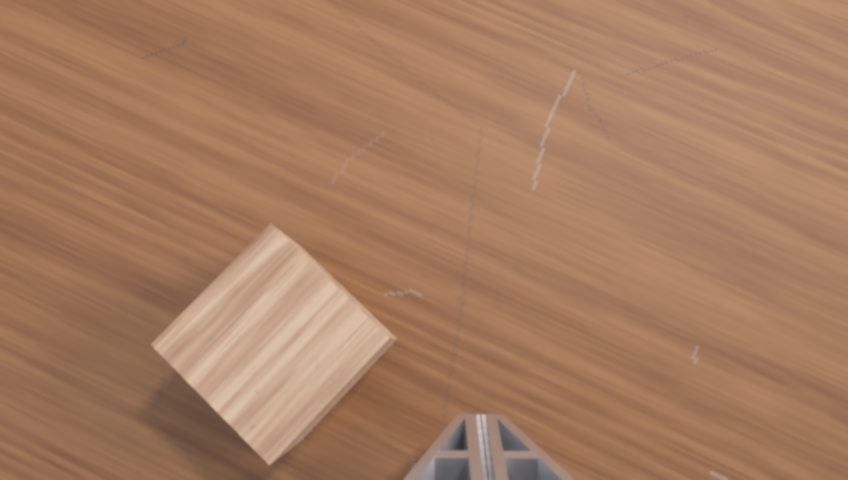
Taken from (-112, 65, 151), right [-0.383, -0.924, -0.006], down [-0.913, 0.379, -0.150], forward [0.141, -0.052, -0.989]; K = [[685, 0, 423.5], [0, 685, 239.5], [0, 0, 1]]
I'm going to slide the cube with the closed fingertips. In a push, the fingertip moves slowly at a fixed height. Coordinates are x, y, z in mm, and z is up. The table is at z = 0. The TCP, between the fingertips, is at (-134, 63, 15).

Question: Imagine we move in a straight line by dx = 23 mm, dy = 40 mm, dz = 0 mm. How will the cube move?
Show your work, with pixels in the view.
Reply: The push goes from (479, 445) to (242, 412).
In the view, it goes mostly left.
The center of mass is at (287, 341).
The push's line passes below the center of mass.
Pushing left, below the center of mass, turns it clockwise.
Answer: It slides, and turns clockwise by about 45° (seen from above).
